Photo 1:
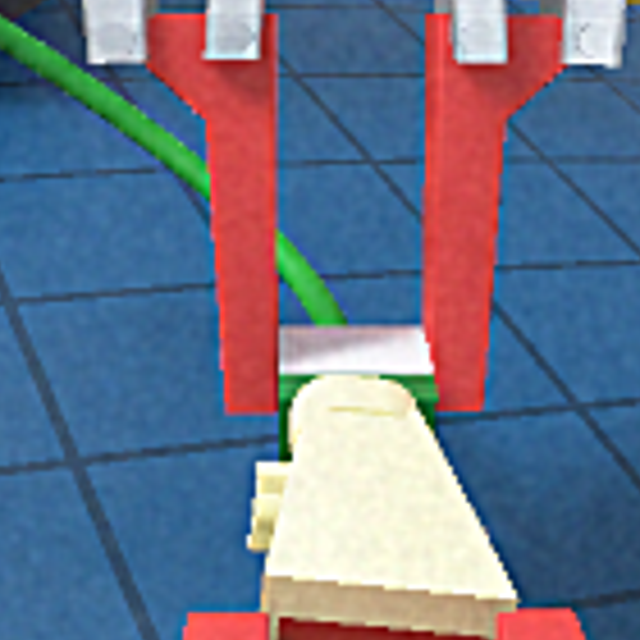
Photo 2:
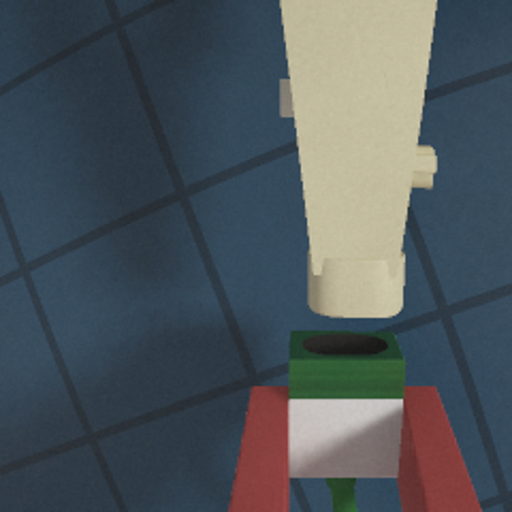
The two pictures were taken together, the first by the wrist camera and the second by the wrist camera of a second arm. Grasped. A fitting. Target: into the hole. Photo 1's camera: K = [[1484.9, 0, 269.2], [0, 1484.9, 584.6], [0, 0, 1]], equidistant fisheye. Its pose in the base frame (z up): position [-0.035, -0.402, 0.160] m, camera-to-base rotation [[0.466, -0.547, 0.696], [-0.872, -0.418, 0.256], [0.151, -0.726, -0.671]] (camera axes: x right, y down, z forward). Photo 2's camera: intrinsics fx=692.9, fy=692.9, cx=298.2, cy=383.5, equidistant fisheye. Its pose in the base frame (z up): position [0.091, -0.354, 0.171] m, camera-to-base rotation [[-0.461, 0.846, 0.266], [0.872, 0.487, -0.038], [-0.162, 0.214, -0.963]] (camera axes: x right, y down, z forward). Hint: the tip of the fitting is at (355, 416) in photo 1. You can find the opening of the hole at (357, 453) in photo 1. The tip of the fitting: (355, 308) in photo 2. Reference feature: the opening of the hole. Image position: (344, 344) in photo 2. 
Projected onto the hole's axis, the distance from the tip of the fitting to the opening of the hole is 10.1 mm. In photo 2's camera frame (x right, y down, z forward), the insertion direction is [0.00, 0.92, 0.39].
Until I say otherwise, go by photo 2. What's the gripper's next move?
Twist the fitting 7° counterclockwise, as seen from its rear end. Shift the fitting 1.7 mm left and 10.2 mm to the far side. Then push it straight in.
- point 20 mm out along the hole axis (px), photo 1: (364, 530)
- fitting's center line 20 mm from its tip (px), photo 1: (362, 495)
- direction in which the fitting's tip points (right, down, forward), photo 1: [0.01, -0.53, 0.85]
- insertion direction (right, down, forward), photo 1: [0.01, -0.53, 0.85]
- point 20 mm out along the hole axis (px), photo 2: (347, 238)
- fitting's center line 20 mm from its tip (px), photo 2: (358, 188)
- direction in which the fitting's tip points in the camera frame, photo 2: [0.00, 0.92, 0.39]
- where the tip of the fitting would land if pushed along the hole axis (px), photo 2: (353, 364)
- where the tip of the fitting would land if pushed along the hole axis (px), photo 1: (351, 381)
